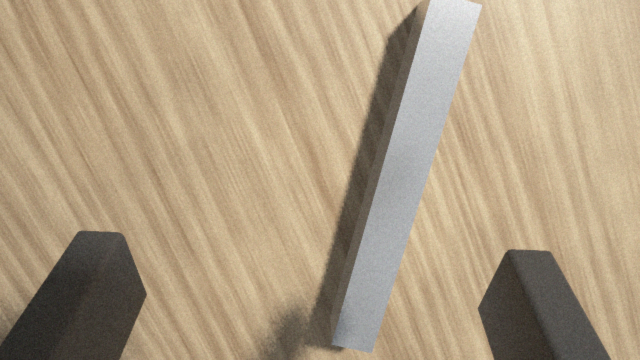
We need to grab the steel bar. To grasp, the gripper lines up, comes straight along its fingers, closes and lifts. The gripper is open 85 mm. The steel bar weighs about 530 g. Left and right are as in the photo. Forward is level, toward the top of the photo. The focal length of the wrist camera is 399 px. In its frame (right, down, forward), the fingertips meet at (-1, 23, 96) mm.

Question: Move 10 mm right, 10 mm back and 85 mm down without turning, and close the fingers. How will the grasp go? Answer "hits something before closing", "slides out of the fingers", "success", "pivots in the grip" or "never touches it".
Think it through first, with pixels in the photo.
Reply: Open fingertips: (246, 201) and (433, 210)
Their height above the table: 9 mm
Way in: clear.
The fingers overlap it by 21 mm from their tips.
Width at the pads: 25 mm
Once gripped, the pads press on it head-on.
Weight: about 530 g
Center of mass: (394, 185)
The pads can hold that.
Answer: success

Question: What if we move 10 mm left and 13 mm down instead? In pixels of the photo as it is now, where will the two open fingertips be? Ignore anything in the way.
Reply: (123, 244) and (434, 258)

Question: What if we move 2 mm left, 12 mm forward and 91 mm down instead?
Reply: (220, 151) and (407, 159)
